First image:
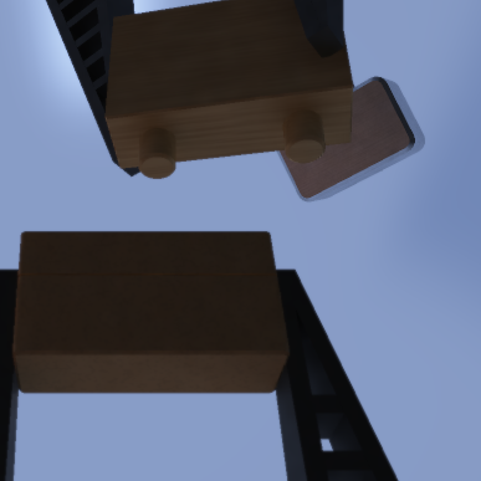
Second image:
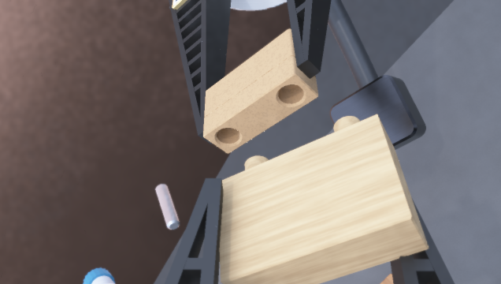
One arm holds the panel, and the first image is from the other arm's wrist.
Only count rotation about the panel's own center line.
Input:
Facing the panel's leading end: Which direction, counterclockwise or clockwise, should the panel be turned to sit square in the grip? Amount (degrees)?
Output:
Counterclockwise, 28°
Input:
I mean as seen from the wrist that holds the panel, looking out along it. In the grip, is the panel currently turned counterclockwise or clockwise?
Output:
Counterclockwise
